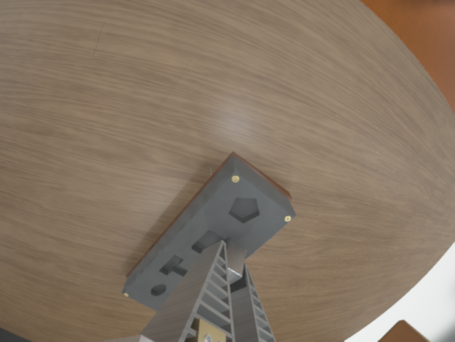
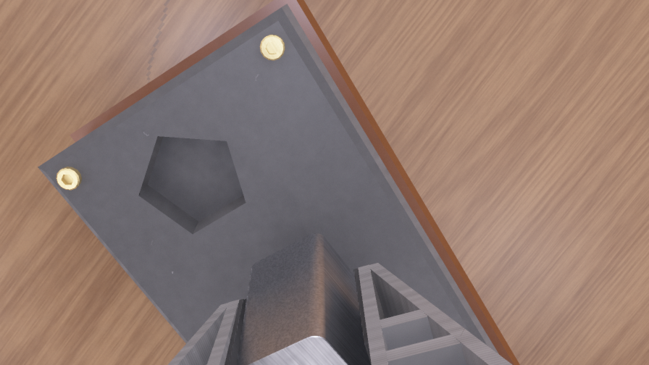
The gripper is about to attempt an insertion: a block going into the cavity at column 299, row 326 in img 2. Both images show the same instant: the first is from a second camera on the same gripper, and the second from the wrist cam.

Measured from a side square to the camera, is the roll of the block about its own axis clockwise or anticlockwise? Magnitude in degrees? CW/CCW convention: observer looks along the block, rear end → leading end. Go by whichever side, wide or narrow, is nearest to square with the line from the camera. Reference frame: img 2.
Anticlockwise, 33°
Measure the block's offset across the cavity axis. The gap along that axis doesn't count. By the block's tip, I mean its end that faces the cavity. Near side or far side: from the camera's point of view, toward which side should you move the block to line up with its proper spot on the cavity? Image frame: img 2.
Far side
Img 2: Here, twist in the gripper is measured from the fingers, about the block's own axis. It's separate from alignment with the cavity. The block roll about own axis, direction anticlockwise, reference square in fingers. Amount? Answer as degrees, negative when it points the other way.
16
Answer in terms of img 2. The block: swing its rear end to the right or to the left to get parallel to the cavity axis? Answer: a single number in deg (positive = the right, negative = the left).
0
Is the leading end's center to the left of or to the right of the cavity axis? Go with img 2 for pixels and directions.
Right
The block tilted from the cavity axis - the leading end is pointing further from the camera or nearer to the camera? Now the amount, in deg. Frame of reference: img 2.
Nearer, 11°
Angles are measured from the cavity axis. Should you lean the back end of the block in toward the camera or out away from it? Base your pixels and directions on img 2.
toward
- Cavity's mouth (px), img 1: (208, 244)
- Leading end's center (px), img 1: (228, 250)
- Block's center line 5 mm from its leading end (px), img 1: (227, 254)
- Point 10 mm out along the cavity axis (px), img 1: (207, 253)
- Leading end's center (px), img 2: (315, 287)
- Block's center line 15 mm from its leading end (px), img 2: (315, 339)
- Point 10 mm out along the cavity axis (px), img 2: (298, 352)
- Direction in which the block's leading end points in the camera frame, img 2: [-0.01, -0.52, 0.85]
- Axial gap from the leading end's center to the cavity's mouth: 7 mm
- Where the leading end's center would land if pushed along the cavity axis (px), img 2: (315, 270)
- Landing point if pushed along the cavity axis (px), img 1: (228, 243)
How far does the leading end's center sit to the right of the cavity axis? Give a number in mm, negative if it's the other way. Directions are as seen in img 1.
16
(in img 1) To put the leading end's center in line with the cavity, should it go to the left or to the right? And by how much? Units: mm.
Left, 16 mm
